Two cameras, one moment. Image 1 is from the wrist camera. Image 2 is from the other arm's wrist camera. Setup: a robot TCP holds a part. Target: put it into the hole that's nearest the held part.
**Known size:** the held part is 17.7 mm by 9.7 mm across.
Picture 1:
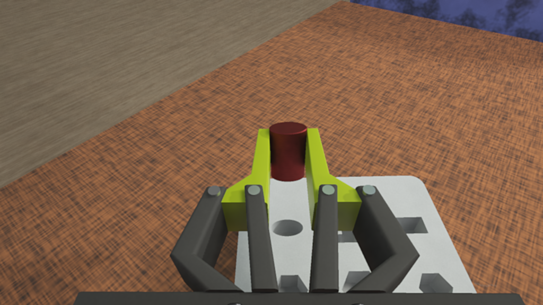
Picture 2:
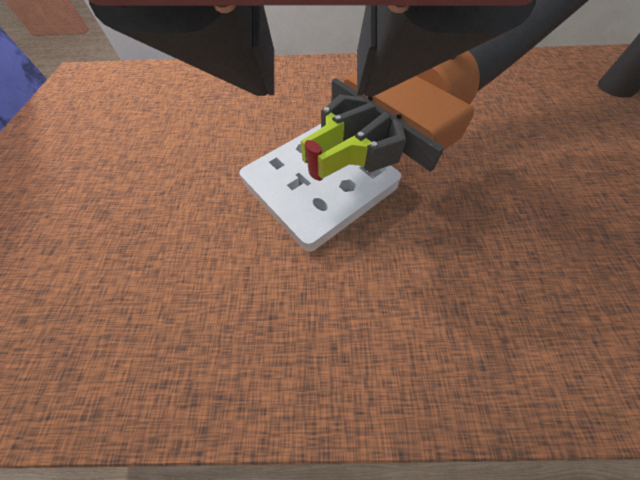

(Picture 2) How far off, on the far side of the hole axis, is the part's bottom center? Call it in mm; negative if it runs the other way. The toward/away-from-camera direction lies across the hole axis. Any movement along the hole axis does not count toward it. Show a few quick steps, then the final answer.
Picture 2: bottom at [315, 174], hole at [320, 204]
Picture 1: bottom at [287, 175], hole at [287, 227]
Let g be the gap along the axis, d the offset away from picture 2's camera, and s the offset to the right in picture 2
s ≈ -2.8 mm
In picture 2 it looks 25.9 mm out along the axis: 0.61 g + 0.79 d + 0.01 s = 25.9
In picture 1 it looks 26.9 mm out along the axis: 0.53 g - 0.48 d - 0.7 s = 26.9
Solving: g = 45.2 mm, d = -2.1 mm
Final answer: -2.1
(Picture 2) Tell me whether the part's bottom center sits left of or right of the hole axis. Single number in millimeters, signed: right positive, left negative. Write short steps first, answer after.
Bottom at [315, 174], hole at [320, 204]
Gap along the axis ≈ 45.2 mm
Pushed straight in, it lands at [317, 206]
Its miss has a component of 2.7 px left
Scale that way ≈ 0.97 px/mm
Offset = 2.7 / 0.97 = 2.8 mm
Final answer: -2.8
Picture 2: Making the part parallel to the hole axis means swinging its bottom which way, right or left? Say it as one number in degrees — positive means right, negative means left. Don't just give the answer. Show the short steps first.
Bottom at [315, 174]
30 mm back along its center line: [313, 148]
If it were straight, that would be at [314, 147]
The difference has a component of 1.3 px left
At about 1.28 px/mm, that's 1.3 / 1.28 = 1.0 mm
Its top leans asin(1.0 / 30) = 2° that way, so its bottom points right
Final answer: -2
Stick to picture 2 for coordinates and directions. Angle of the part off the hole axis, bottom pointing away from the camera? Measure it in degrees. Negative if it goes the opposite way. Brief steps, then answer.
If it were straight, the part would be seen about 44° from end-on
It's seen about 42° from end-on
Its top leans 44 - 42 = 2° closer to the camera, so its bottom points farther from the camera
Final answer: 2
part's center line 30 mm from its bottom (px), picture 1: [288, 130]
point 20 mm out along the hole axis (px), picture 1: [287, 209]
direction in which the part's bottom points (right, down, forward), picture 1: [0.03, 0.75, 0.66]
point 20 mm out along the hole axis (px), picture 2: [319, 191]
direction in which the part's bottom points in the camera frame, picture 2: [0.05, 0.47, 0.88]
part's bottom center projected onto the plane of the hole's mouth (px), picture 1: [286, 222]
